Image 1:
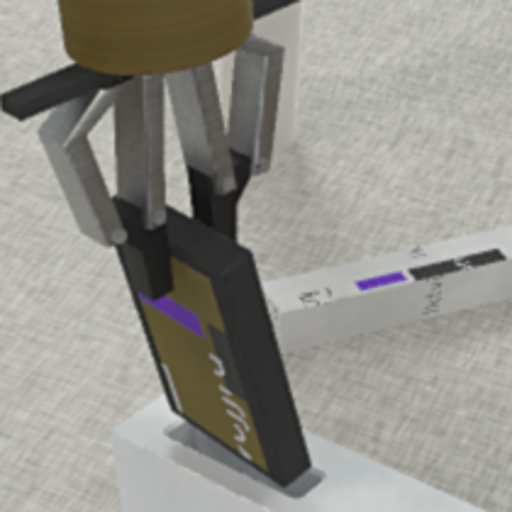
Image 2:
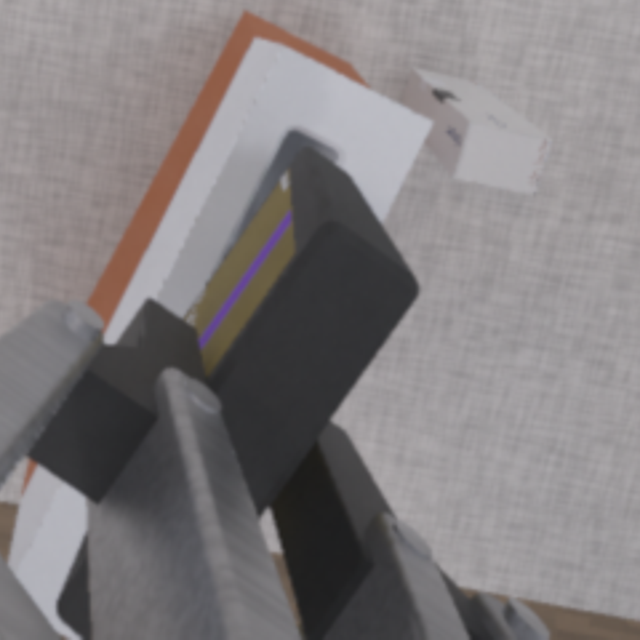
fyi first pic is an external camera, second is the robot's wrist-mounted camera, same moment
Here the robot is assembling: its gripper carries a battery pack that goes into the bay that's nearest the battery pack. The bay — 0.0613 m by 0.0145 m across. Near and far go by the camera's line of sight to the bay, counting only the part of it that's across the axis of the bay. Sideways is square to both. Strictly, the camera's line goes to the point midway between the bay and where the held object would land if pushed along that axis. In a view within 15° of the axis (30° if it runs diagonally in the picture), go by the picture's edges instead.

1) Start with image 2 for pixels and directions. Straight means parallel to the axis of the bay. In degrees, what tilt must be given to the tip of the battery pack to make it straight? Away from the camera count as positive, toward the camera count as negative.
-9°
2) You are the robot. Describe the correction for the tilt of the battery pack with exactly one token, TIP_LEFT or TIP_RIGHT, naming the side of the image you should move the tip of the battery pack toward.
TIP_LEFT
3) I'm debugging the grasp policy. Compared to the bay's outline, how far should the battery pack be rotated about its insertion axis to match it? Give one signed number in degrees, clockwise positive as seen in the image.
-8°
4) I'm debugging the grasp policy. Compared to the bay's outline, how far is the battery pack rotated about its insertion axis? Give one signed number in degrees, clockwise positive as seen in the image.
8°
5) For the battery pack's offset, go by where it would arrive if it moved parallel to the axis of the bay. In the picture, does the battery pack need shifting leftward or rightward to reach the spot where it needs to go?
It needs shifting rightward.
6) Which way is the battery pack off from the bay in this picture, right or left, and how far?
Left, 2.5 mm
